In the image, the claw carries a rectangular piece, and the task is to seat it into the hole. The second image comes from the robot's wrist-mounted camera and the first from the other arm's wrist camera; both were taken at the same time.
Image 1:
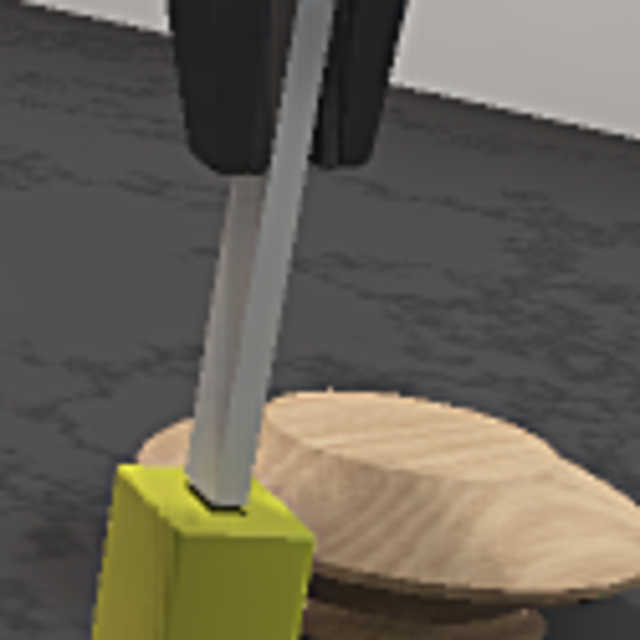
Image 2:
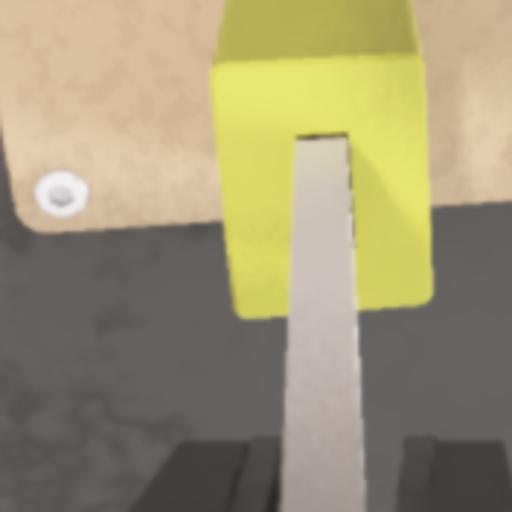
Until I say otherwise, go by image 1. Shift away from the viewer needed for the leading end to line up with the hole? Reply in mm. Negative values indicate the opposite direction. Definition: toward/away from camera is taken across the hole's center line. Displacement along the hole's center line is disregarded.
0
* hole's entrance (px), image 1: (214, 498)
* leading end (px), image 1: (215, 489)
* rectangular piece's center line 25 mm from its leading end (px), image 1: (250, 282)
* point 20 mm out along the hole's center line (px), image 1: (241, 334)
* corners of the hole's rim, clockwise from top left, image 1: (182, 482), (216, 484), (248, 515), (212, 513)
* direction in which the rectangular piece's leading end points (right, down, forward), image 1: [-0.13, 0.92, 0.36]
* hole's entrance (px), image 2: (326, 192)
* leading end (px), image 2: (325, 198)
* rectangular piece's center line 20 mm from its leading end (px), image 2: (326, 333)
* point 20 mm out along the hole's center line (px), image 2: (326, 324)
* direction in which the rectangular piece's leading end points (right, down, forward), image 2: [-0.15, -0.39, 0.91]
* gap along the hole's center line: 1 mm
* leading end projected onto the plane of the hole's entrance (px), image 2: (325, 192)
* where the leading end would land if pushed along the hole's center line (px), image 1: (213, 498)
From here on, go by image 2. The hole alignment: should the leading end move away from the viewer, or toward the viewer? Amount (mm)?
0 mm
